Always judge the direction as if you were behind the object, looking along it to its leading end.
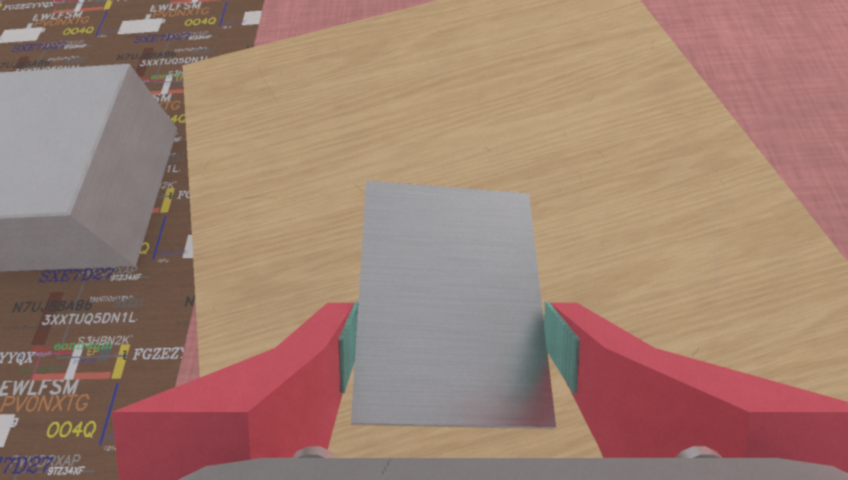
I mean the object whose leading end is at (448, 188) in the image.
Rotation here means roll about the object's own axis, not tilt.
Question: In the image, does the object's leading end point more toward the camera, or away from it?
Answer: Away

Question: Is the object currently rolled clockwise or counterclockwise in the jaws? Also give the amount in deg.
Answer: 8° clockwise

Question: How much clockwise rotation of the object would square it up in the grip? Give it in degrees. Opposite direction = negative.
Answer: -8
